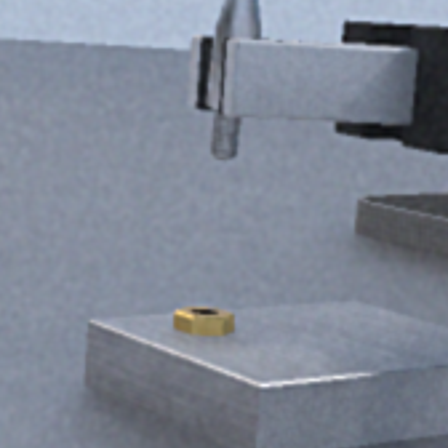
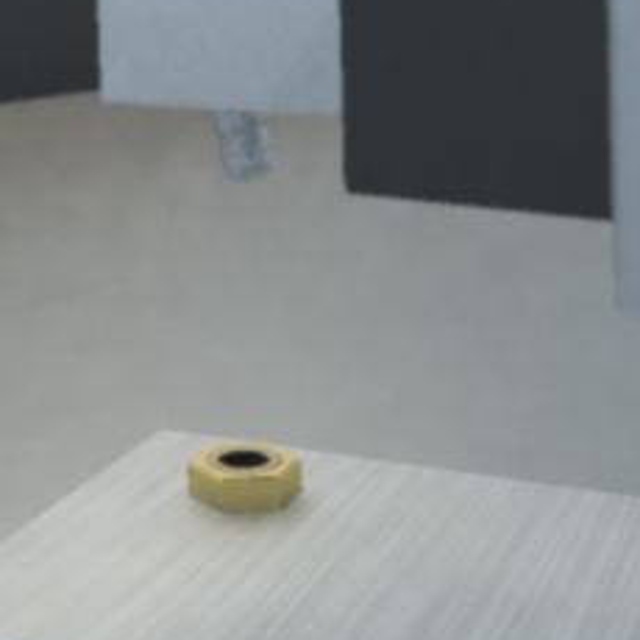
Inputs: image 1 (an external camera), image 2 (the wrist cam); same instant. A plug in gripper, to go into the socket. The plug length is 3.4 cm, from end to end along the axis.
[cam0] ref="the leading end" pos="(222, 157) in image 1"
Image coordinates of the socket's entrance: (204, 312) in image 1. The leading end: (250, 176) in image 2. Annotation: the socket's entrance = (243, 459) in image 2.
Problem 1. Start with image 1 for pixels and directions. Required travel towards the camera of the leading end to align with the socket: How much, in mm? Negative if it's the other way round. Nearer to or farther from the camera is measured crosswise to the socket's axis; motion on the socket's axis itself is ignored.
2.1
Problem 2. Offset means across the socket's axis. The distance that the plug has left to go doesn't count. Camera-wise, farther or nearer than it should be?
Farther
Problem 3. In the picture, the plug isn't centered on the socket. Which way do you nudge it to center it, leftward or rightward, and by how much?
Leftward, 1.1 mm
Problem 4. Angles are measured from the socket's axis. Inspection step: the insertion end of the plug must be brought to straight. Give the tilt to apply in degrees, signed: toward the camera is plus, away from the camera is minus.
11.6°
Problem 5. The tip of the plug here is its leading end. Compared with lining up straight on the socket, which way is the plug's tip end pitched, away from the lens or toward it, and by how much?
Away from the lens, 11.6°
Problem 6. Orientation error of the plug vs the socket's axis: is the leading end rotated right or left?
Left
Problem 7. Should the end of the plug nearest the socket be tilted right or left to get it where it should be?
right
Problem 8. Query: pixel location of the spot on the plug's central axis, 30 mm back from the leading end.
(240, 11)
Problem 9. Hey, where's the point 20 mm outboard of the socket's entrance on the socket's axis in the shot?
(212, 216)
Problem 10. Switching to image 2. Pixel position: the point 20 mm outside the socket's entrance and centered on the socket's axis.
(234, 283)
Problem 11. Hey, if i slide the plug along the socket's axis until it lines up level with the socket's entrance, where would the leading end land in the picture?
(265, 459)
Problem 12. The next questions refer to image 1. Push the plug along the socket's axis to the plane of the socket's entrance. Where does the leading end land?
(210, 310)
